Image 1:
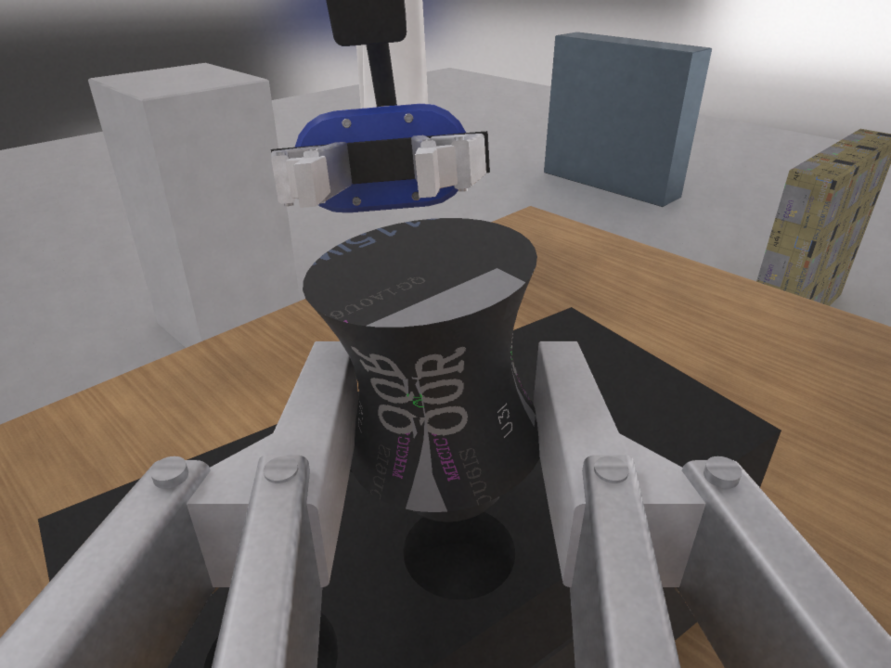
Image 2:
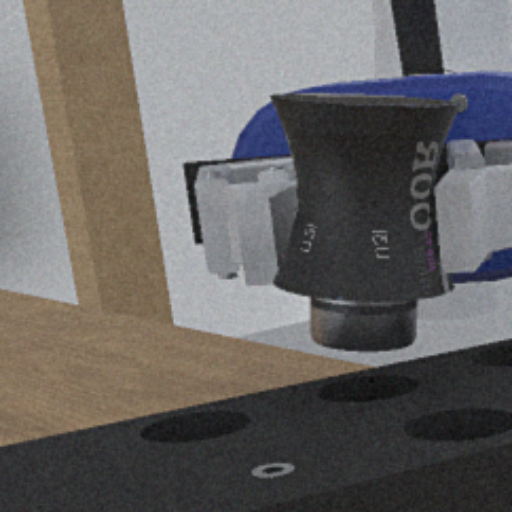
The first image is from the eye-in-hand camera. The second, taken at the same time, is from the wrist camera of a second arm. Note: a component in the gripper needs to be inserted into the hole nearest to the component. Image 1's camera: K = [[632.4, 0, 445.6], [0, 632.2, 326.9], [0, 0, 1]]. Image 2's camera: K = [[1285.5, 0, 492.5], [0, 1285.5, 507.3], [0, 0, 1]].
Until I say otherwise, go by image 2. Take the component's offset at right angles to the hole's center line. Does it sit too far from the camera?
No.
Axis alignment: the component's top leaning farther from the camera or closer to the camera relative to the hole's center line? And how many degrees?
Closer, 1.3 deg
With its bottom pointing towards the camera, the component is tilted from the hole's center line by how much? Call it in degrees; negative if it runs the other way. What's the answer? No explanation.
-1.3
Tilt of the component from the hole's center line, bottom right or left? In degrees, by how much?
Left, 6.6 deg
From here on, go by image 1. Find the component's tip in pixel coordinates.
(452, 480)
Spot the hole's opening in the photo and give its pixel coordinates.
(459, 549)
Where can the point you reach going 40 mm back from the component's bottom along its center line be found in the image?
(426, 314)
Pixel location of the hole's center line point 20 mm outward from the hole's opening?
(460, 480)
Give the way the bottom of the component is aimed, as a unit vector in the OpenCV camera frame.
[0.12, 0.84, 0.53]
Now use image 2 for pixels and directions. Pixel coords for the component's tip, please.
(363, 339)
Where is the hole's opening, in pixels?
(368, 388)
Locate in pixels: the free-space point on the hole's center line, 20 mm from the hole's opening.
(358, 300)
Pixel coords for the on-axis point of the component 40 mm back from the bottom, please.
(365, 148)
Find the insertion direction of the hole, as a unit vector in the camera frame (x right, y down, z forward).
[0.07, 0.94, 0.34]
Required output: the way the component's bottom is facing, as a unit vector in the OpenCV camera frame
[-0.04, 0.94, 0.35]
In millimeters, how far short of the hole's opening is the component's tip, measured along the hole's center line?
13 mm
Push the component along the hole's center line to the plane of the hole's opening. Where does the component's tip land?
(369, 396)
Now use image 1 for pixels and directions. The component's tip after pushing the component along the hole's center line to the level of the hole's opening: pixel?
(452, 521)
